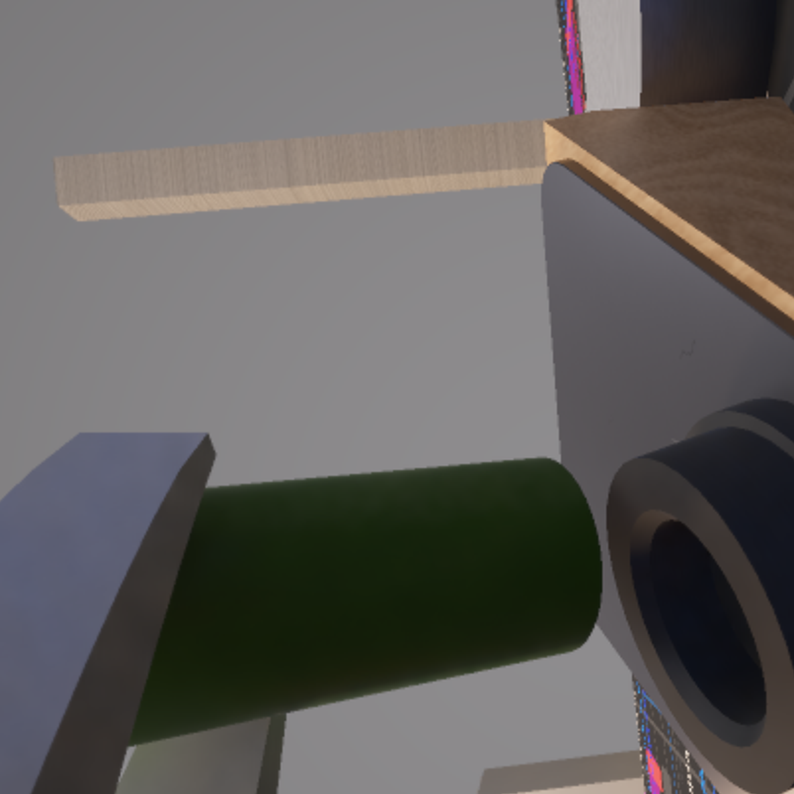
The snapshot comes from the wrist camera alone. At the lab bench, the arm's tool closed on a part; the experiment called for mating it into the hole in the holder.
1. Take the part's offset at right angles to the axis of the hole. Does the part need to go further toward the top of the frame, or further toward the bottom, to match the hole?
Further toward the bottom
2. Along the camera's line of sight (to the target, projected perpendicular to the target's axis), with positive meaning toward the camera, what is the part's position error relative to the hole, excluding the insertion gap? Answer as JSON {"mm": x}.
{"mm": -16.5}
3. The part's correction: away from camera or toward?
Toward the camera.
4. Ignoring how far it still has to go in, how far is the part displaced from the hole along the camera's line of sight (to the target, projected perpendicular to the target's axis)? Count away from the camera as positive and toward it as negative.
+16.5 mm
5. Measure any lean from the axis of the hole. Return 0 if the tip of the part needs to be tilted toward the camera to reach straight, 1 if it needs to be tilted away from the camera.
0
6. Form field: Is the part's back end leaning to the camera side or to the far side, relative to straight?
The back end leans 13° to the camera side.
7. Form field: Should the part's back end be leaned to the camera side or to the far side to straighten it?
The back end should be leaned 13° to the far side.
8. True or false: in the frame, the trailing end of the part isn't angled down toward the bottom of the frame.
True
